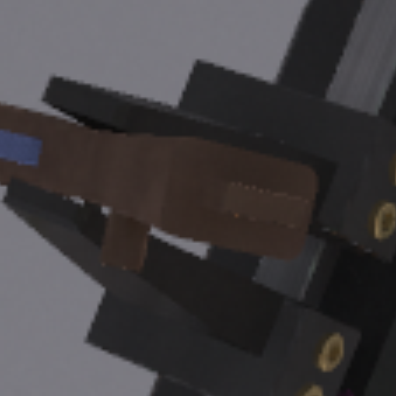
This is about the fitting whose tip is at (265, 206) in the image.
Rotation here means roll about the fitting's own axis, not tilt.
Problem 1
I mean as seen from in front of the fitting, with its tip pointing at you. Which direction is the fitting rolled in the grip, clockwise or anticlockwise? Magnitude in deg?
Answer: 10.2° anticlockwise
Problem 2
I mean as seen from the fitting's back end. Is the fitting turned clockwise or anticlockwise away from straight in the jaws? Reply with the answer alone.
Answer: clockwise
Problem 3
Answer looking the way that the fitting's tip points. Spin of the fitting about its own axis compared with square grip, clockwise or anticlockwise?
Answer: clockwise
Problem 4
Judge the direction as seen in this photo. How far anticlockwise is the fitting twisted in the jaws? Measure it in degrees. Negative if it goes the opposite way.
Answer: 10.2
